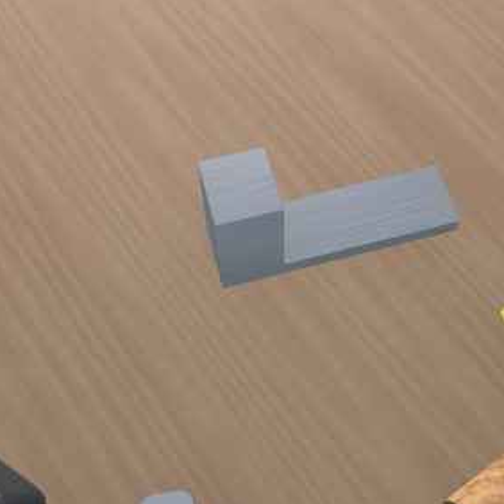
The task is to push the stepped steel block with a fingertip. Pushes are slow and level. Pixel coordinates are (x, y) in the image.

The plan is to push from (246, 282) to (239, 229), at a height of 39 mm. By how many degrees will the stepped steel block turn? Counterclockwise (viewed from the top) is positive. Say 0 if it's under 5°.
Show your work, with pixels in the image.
In the image, it goes mostly up.
The center of mass is at (280, 219). Projected to the push's height, it's at (280, 206).
The push's line passes left of the center of mass.
Pushing up, left of the center of mass, turns it clockwise.
Answer: -16
